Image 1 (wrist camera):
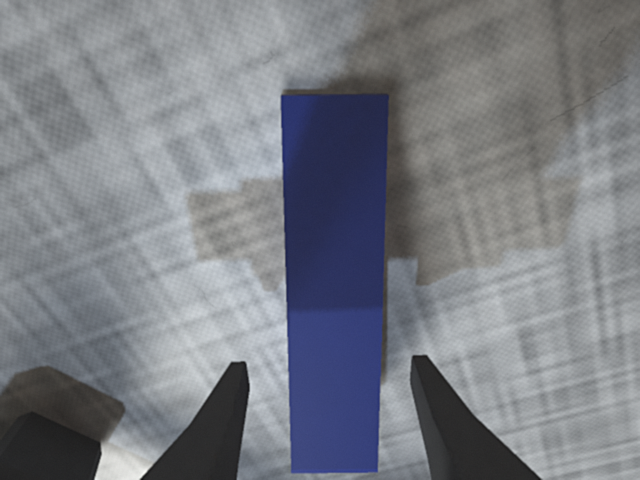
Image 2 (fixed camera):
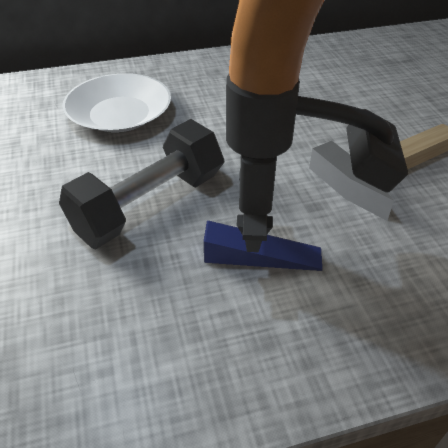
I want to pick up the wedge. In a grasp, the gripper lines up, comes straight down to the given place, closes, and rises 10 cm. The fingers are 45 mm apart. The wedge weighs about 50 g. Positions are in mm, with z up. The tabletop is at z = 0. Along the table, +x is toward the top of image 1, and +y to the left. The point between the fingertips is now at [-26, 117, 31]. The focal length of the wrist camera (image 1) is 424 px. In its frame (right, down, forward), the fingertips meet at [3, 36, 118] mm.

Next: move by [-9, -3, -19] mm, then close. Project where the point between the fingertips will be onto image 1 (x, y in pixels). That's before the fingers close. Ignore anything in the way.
[336, 350]

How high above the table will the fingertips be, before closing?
12 mm

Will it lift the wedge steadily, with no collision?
Yes

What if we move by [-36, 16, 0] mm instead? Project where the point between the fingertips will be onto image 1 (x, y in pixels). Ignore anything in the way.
[276, 457]

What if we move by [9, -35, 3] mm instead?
[462, 351]
